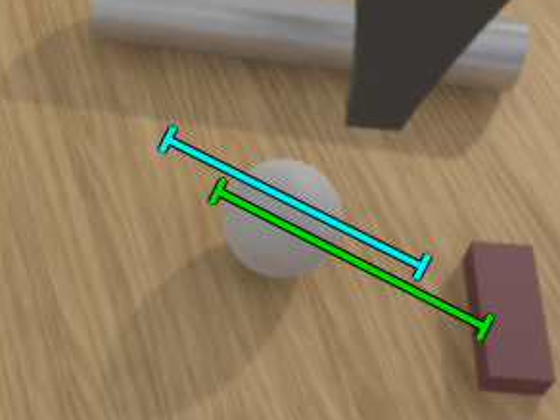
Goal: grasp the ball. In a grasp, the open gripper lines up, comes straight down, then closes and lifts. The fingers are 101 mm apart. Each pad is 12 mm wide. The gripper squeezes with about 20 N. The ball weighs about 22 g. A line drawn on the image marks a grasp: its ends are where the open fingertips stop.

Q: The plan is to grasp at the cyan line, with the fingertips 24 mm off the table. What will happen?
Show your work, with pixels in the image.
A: Open fingertips: (167, 139) and (422, 266)
Way in: clear.
The fingers overlap it by 17 mm from their tips.
Width at the pads: 39 mm
Once gripped, the pads press on it about 10° from head-on.
Weight: about 22 g
Center of mass: (282, 218), 6 mm horizontally from the middle of where it's gripped
The pads can hold that.
Answer: It's held firmly, and lifts cleanly.
